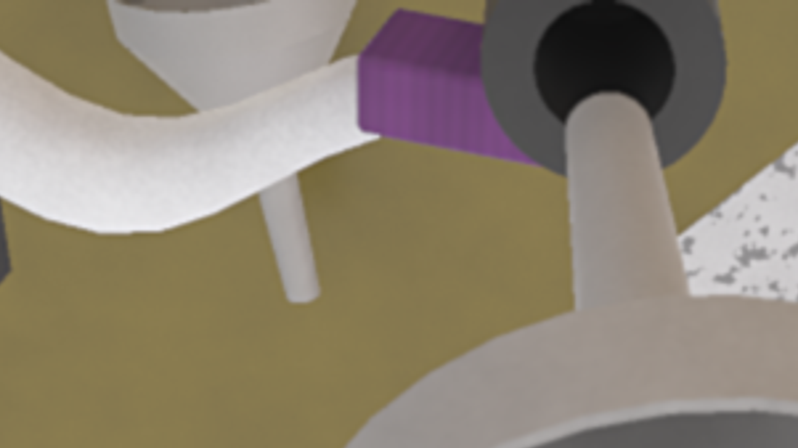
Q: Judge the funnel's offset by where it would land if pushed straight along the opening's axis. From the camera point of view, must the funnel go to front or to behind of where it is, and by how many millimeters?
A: To front, 5.2 mm

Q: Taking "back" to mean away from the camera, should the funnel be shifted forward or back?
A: forward

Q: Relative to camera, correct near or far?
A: Near

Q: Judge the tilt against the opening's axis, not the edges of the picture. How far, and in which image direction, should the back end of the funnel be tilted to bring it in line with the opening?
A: 3° to the left

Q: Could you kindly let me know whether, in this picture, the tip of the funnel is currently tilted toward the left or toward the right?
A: The tip is tilted toward the left.

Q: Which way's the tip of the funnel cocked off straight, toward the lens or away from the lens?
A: Toward

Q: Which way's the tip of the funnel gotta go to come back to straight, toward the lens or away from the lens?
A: Away

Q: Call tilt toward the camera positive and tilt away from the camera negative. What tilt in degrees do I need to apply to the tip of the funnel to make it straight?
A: -2°
